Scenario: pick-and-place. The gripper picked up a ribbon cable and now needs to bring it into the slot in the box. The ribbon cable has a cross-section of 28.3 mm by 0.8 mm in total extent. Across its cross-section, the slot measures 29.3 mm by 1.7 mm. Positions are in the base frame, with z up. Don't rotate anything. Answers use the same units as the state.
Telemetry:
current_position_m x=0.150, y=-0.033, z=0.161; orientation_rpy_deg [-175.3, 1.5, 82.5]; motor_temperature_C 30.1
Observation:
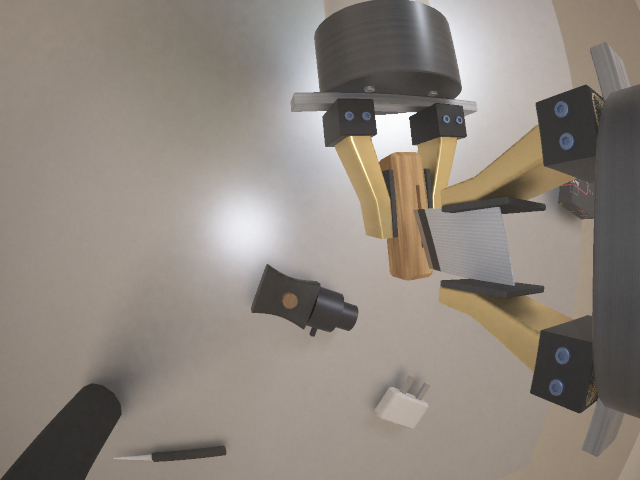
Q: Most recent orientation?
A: [-175.3, 1.5, 82.5]

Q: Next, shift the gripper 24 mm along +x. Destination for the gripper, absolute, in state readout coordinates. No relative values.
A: x=0.174, y=-0.033, z=0.161
